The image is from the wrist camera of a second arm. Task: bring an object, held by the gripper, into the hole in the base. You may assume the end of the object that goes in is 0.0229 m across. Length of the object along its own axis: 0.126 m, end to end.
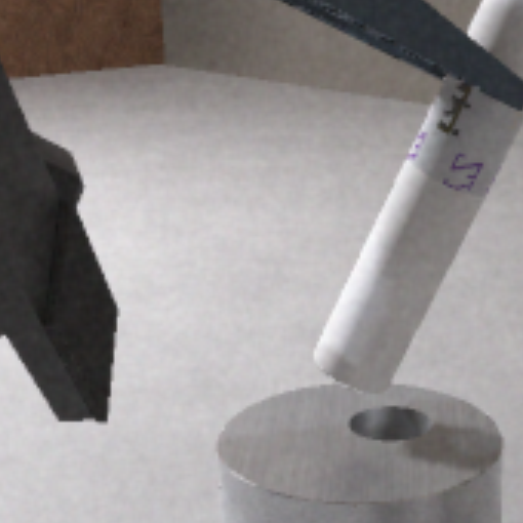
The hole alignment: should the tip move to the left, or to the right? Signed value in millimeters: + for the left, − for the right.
-11.2
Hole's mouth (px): [390, 423]
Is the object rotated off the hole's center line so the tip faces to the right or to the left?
Left
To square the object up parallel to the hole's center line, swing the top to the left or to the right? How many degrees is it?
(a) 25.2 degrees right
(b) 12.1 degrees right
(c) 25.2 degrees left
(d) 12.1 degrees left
c
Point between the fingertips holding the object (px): [500, 92]
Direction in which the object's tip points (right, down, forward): [-0.40, 0.85, 0.34]
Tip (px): [349, 372]
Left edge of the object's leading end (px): [315, 358]
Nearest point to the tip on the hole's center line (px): [389, 371]
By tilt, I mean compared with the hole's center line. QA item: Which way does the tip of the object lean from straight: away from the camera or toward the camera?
The tip leans 3.6° away from the camera.
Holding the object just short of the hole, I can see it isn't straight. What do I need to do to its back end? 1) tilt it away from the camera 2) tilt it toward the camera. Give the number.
1
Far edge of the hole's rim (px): [389, 406]
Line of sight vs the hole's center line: 65.8 degrees
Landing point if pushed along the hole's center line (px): [350, 423]
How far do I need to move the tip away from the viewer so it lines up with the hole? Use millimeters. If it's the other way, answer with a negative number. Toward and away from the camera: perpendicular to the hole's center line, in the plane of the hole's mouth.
0.0
